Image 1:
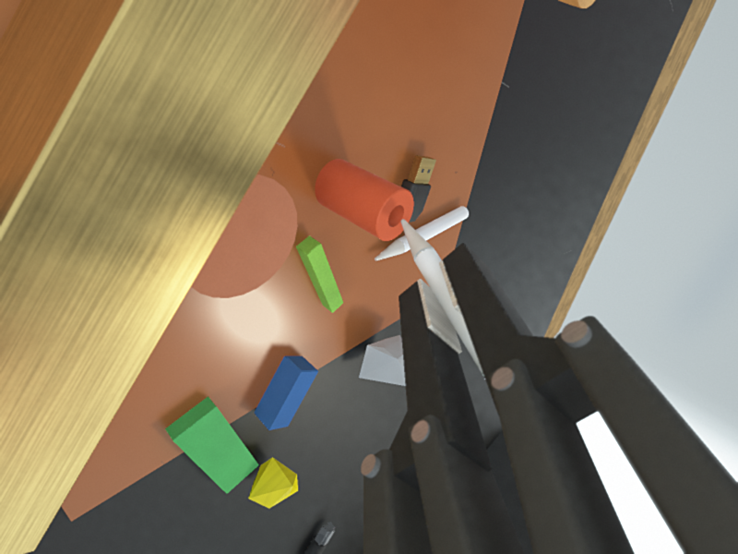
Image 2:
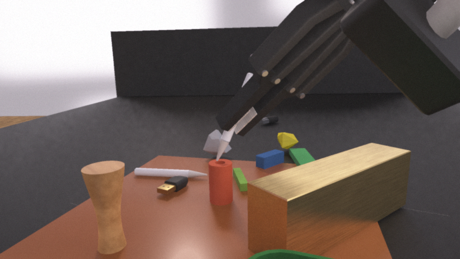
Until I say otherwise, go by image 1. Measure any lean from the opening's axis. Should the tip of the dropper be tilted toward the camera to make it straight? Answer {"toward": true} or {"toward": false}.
{"toward": true}
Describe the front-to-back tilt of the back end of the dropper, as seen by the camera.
Leaning toward the camera
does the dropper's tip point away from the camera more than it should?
yes
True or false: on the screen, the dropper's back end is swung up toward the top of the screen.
False
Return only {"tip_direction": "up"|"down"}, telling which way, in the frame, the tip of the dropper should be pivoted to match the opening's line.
{"tip_direction": "down"}
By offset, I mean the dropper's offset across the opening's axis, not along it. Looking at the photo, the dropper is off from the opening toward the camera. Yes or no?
No
